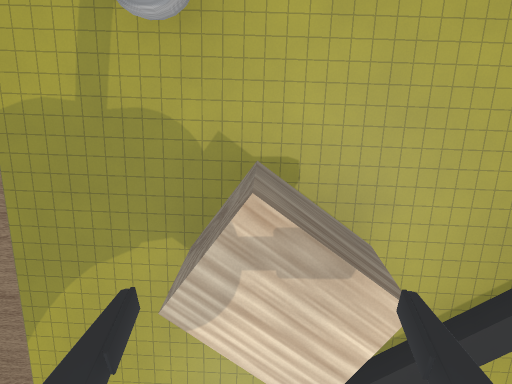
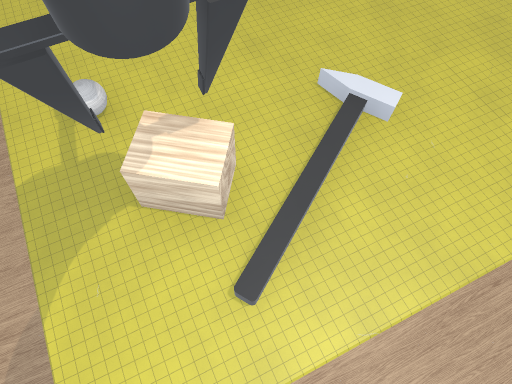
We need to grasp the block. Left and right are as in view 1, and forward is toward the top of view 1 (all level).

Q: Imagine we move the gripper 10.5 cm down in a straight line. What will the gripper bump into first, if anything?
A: The block
